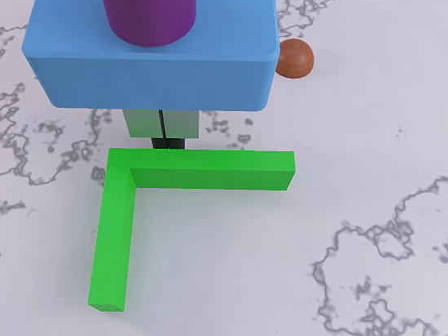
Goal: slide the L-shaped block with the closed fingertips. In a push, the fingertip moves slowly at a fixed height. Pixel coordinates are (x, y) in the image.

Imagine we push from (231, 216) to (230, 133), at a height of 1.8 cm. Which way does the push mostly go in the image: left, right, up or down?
up

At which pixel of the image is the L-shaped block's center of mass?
(167, 196)

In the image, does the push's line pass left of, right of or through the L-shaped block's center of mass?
Right of it

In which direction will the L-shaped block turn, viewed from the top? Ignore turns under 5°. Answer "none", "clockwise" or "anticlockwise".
anticlockwise
